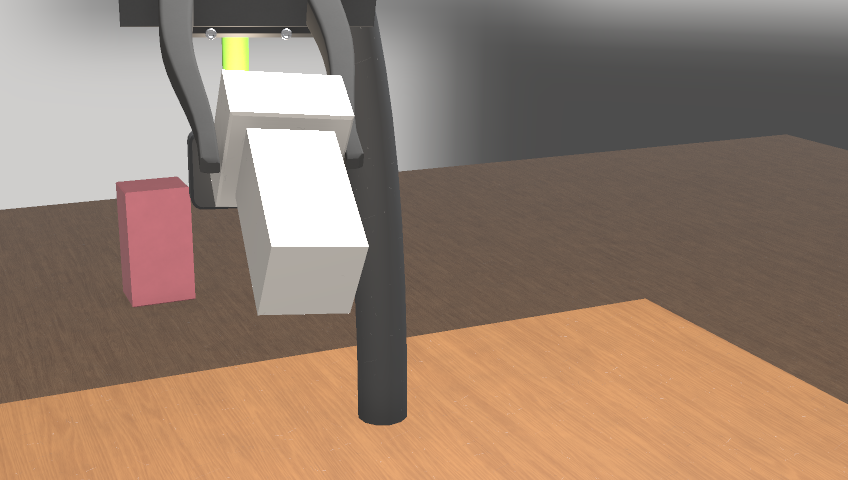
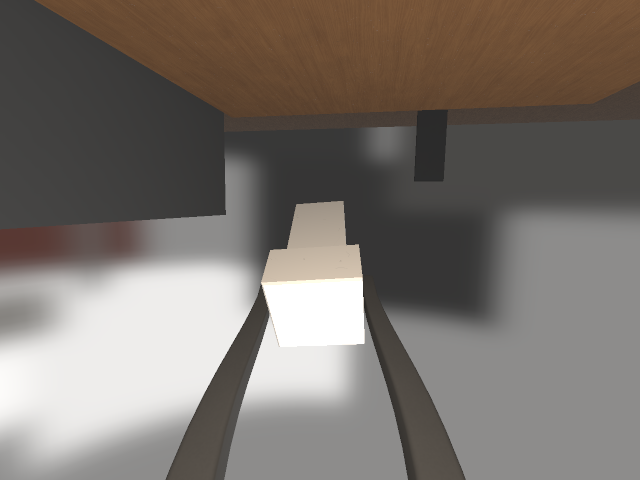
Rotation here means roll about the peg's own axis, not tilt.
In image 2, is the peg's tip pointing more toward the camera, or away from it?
away
